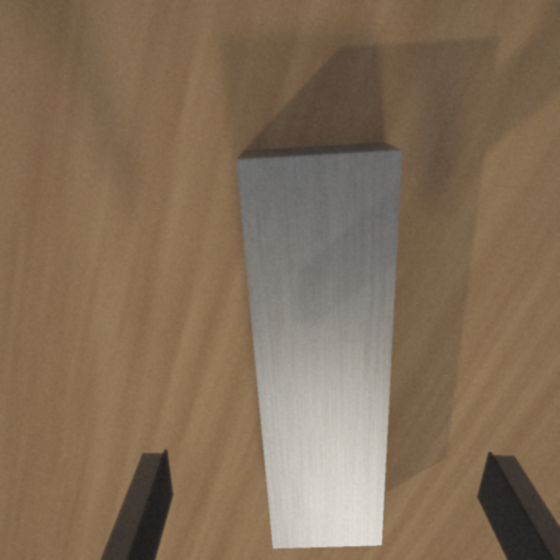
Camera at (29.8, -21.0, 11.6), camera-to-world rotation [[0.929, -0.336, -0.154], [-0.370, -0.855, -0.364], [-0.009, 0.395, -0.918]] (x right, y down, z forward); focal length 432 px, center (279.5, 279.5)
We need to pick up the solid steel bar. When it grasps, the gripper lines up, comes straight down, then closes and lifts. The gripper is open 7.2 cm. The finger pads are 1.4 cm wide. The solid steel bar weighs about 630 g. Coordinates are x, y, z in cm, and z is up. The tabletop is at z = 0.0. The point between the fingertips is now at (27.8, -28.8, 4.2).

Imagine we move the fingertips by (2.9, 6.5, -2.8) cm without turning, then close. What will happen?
It swings in the fingers, since they grip too far from its center of mass.
